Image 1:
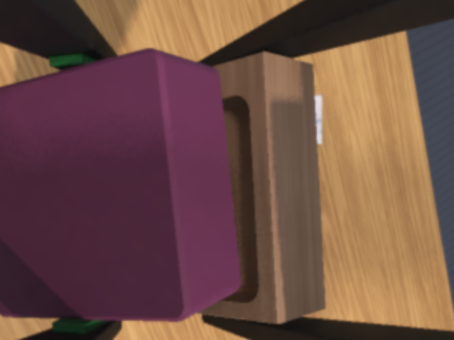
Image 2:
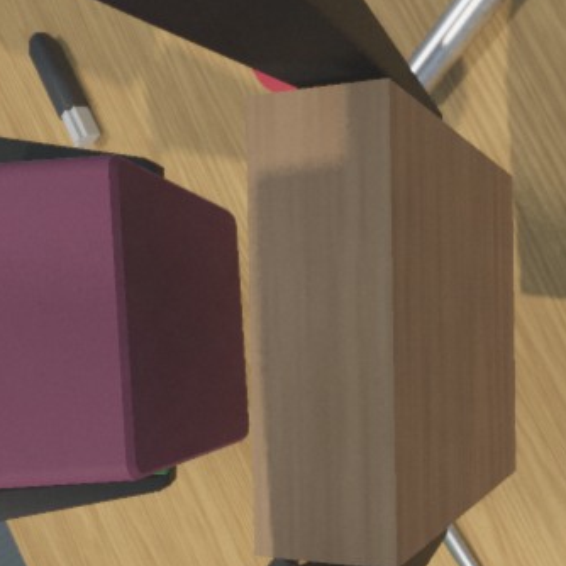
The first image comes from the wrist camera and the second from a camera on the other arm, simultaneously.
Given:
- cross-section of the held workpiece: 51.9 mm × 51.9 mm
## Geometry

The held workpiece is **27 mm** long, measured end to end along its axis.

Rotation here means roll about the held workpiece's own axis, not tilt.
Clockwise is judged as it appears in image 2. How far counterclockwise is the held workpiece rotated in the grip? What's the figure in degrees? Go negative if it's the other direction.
-5
